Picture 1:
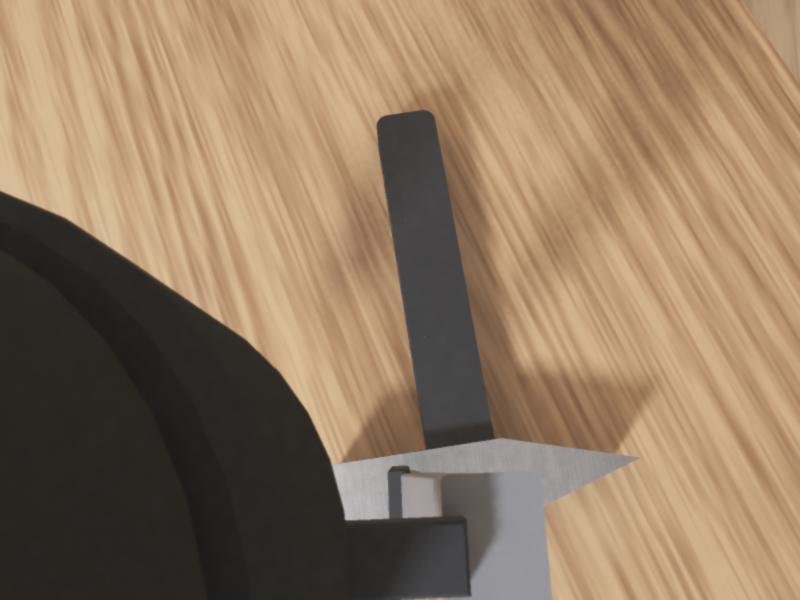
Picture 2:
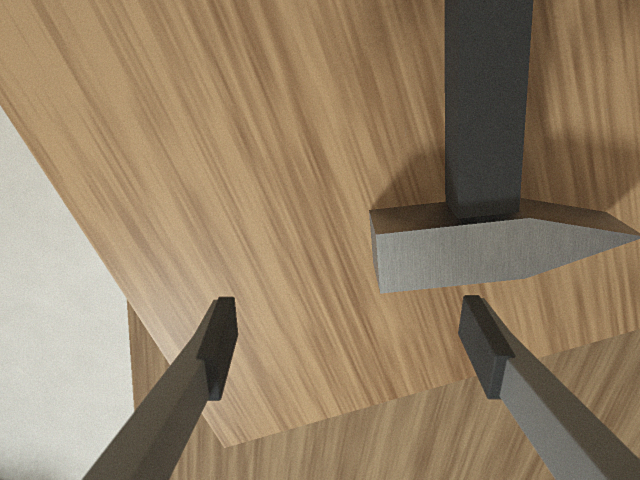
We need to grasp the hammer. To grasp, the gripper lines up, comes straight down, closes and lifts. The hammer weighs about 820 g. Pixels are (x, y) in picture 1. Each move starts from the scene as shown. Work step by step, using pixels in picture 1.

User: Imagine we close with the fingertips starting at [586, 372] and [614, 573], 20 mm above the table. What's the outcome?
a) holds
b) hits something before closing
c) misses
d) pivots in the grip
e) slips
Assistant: Way in: clear.
The fingers overlap it by 11 mm from their tips.
Width at the pads: 12 mm
Once gripped, the pads press on it about 15° from head-on.
Weight: about 820 g
Center of mass: [453, 466], 60 mm horizontally from the middle of where it's gripped
That's more twist than the pads can resist.
Answer: d

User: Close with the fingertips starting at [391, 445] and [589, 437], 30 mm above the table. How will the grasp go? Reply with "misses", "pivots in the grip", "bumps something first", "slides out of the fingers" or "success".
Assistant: Way in: a finger hits the hammer at [593, 451].
Answer: bumps something first

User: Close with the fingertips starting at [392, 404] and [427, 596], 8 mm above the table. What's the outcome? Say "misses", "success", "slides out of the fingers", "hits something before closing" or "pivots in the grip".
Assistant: Way in: clear.
The fingers overlap it by 24 mm from their tips.
Width at the pads: 31 mm
Once gripped, the pads press on it head-on.
Weight: about 820 g
Center of mass: [453, 466], 22 mm horizontally from the middle of where it's gripped
The pads can hold that.
Answer: success
